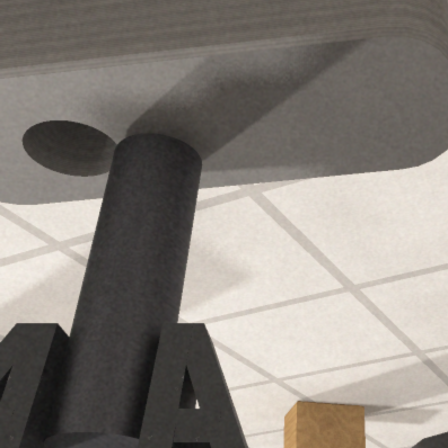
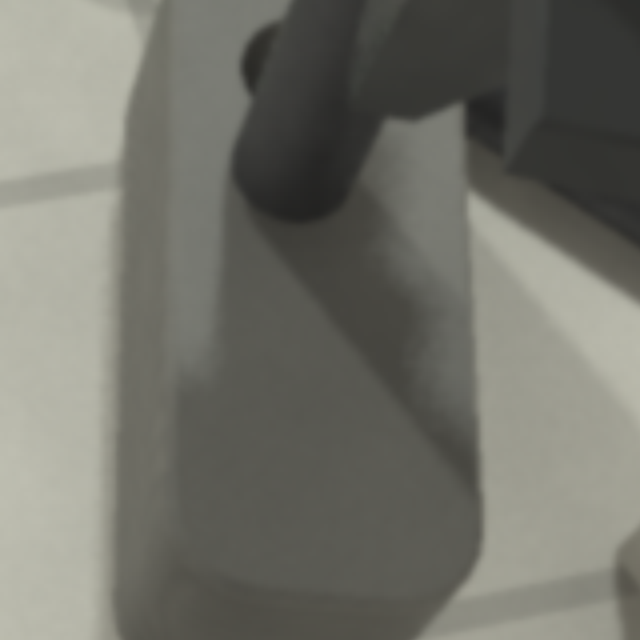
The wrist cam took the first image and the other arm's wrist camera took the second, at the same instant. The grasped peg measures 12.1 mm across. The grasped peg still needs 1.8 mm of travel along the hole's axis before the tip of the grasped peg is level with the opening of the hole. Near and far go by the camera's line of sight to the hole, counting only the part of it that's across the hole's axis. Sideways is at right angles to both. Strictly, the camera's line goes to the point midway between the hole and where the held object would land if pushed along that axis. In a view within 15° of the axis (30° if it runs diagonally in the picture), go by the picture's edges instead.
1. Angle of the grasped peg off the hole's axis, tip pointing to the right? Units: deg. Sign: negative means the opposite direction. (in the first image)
2
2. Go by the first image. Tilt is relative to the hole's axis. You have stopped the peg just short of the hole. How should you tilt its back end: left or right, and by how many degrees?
Right, 2°
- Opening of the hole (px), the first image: (72, 149)
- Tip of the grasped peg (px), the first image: (158, 159)
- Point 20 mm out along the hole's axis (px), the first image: (42, 275)
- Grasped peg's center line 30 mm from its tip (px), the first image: (118, 363)
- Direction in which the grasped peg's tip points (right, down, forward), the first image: [0.00, -0.82, 0.57]
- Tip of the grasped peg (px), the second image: (291, 169)
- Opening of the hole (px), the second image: (305, 73)
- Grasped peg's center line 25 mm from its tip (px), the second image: (356, 22)
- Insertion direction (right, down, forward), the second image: [-0.08, 0.47, 0.88]
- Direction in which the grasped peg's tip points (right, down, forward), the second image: [-0.09, 0.50, 0.86]
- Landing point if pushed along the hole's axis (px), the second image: (287, 178)
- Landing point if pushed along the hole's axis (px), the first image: (160, 149)
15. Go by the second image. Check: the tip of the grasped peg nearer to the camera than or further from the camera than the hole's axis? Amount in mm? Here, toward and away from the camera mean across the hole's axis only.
Nearer, 12.0 mm
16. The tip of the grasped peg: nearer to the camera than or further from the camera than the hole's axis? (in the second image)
Nearer
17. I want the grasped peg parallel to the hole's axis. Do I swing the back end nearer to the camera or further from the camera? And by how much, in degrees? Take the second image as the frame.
Nearer, 2°
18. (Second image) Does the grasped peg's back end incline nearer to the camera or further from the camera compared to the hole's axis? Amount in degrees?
Further, 2°
